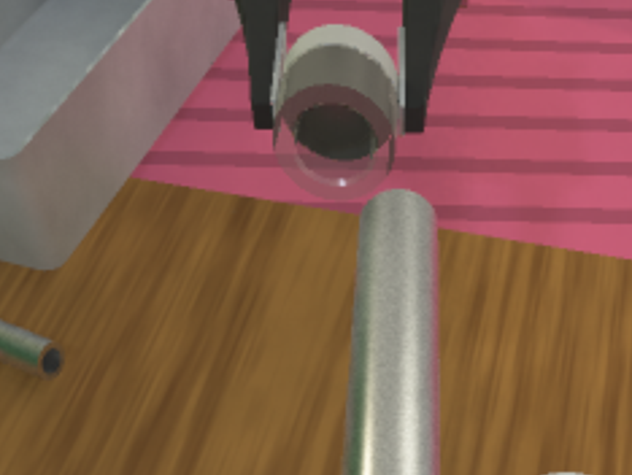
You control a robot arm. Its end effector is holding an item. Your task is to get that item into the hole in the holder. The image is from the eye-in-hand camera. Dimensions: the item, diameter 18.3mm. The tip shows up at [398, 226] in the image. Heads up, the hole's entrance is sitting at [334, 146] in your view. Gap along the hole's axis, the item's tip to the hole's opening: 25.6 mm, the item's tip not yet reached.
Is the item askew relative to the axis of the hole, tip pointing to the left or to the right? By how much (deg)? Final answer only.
1° left
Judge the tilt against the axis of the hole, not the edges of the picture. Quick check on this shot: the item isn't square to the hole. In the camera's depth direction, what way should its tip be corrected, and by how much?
Toward the camera, 5°
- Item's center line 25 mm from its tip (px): [396, 298]
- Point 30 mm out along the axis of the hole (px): [324, 231]
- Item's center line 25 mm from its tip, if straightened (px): [393, 305]
